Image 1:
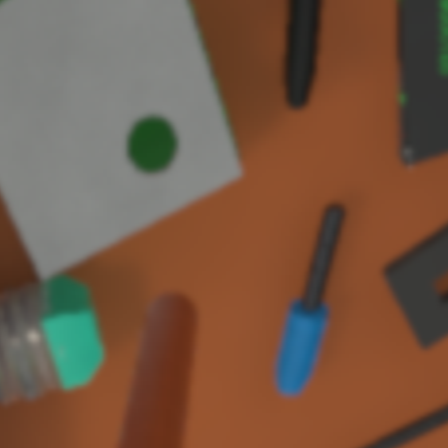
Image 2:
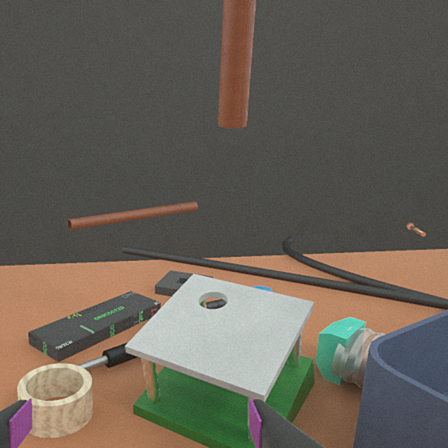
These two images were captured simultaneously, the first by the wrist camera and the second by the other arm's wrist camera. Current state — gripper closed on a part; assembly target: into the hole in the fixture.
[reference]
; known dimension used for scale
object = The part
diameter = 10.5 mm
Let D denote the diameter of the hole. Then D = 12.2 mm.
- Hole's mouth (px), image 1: [151, 146]
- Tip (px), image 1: [171, 320]
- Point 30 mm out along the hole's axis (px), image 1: [151, 173]
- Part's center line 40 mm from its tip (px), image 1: [156, 414]
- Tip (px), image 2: [232, 124]
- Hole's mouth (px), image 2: [213, 300]
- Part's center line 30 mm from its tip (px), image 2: [237, 35]
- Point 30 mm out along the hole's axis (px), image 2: [208, 236]
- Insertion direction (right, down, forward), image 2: [0.11, 0.88, 0.46]
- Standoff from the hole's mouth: 68.3 mm
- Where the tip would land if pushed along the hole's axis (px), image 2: [238, 279]
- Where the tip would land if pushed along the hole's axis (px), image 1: [167, 229]
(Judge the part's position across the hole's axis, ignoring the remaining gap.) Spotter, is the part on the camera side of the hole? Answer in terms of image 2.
No
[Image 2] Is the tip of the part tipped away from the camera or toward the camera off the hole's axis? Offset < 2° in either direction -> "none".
none
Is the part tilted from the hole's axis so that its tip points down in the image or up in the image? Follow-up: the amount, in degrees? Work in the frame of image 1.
Up, 4°
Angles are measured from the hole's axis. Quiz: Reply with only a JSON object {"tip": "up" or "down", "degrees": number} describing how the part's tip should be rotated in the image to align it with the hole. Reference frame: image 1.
{"tip": "down", "degrees": 4}
